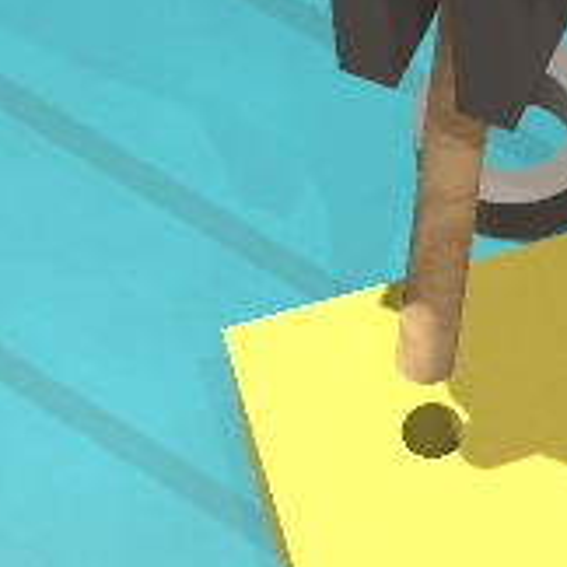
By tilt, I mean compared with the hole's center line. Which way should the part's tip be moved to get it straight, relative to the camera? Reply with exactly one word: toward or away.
away
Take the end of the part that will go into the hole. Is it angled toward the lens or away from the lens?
Toward the lens
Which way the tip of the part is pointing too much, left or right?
It points too much to the left.
